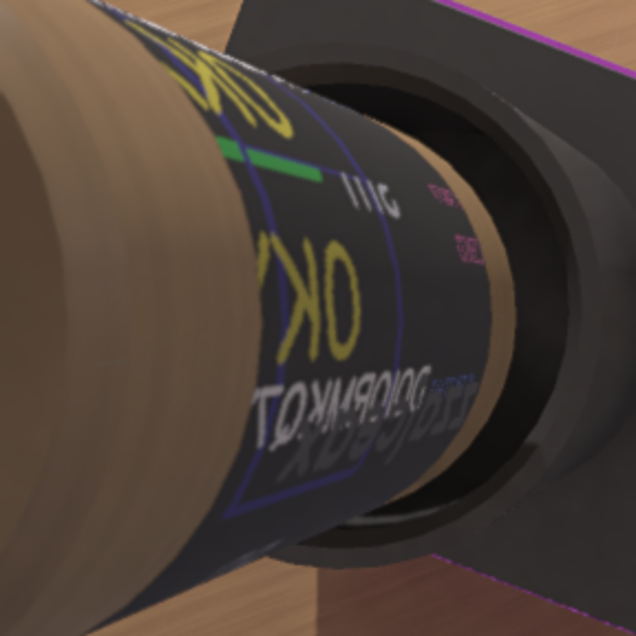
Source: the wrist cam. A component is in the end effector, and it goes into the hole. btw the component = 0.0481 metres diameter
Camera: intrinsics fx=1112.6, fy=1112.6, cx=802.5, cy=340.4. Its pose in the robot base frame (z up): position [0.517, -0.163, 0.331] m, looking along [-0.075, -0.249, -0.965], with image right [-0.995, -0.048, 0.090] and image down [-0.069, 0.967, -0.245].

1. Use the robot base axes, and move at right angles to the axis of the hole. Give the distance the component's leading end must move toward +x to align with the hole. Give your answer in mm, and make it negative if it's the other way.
-1
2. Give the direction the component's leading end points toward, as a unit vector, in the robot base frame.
[-0.09, -0.27, -0.96]
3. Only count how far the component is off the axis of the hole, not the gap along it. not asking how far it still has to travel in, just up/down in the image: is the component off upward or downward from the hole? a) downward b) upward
a
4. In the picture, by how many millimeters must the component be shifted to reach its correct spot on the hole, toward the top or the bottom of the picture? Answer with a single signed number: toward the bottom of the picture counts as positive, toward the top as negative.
-1 mm
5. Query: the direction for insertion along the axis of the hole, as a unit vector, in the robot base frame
[-0.09, -0.27, -0.96]
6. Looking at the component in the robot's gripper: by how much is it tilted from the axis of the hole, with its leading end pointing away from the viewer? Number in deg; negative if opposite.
0
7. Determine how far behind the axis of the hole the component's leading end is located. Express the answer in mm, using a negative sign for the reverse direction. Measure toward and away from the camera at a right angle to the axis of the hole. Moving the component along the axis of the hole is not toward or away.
1
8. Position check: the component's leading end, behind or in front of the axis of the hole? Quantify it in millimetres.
1 mm behind
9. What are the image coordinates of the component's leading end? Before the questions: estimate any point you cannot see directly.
(322, 314)
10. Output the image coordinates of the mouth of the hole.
(339, 307)
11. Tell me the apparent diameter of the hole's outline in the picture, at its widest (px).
454
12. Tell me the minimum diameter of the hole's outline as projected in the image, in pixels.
445
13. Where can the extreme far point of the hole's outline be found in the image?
(115, 305)
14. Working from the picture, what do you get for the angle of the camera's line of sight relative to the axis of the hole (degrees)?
23
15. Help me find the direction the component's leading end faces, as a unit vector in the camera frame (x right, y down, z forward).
[0.01, -0.02, 1.00]
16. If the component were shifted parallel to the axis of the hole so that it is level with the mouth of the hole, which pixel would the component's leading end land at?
(331, 314)
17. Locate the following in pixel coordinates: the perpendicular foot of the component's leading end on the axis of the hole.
(330, 306)
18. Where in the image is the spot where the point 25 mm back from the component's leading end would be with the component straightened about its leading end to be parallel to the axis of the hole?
(208, 314)
